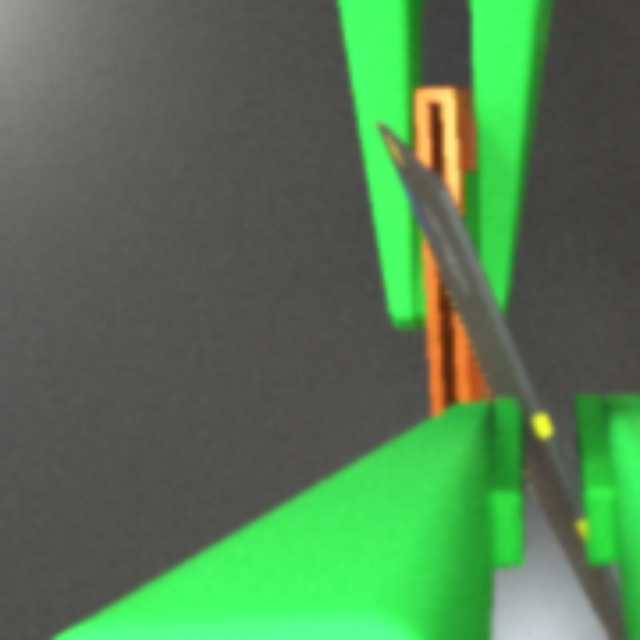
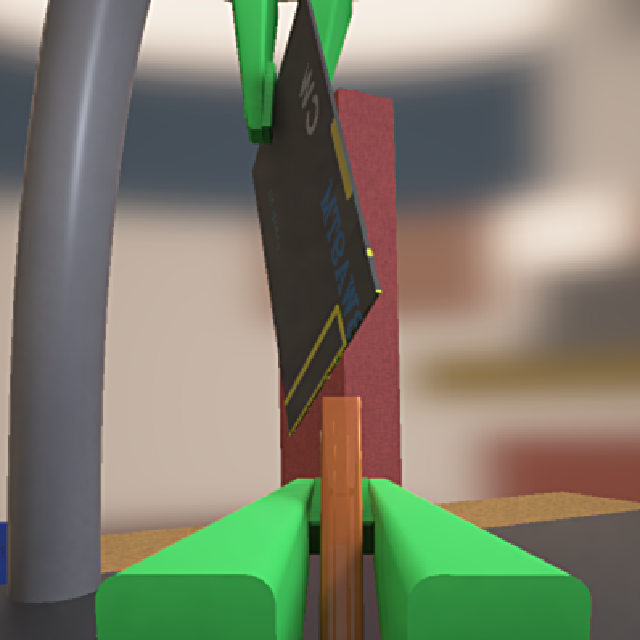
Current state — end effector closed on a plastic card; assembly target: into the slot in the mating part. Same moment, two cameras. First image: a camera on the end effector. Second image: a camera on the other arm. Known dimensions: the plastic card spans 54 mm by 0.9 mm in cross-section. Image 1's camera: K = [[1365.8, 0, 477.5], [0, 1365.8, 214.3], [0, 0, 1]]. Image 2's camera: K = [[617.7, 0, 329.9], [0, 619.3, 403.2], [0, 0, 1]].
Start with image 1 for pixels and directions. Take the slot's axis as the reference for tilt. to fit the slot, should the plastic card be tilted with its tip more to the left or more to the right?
right
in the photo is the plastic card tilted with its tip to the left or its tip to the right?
left
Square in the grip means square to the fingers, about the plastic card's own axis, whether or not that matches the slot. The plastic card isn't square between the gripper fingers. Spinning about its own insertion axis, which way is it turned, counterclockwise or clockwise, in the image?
counterclockwise
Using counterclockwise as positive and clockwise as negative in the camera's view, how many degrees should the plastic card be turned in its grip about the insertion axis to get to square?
-19.6°
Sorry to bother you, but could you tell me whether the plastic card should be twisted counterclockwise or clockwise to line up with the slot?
Clockwise
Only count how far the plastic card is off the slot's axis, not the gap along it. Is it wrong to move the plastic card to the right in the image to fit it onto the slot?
Yes
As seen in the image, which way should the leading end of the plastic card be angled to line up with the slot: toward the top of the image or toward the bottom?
bottom
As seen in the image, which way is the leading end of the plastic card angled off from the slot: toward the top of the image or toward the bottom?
top
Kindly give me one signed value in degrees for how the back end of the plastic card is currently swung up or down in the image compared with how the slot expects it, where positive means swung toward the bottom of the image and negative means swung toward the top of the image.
+3.7°
